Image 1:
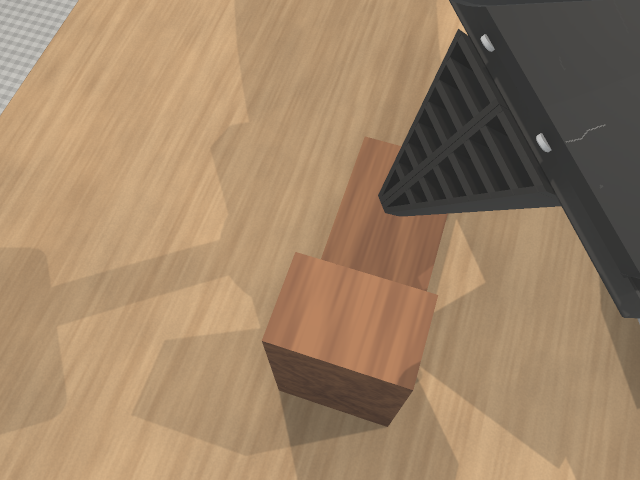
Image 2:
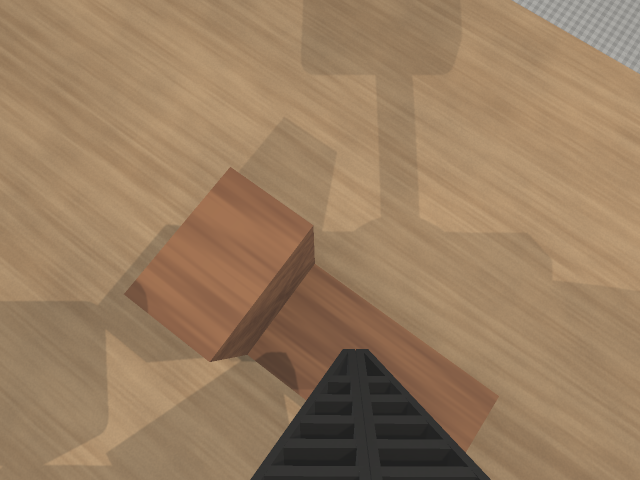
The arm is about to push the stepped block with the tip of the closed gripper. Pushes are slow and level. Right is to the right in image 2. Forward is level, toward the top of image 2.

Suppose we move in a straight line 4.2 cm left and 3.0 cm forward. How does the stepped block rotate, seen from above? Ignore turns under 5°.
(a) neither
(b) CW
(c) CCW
a

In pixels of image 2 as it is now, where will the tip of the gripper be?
(208, 252)

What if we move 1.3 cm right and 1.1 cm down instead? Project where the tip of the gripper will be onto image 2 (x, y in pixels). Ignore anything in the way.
(393, 358)

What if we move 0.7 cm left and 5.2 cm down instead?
(326, 354)
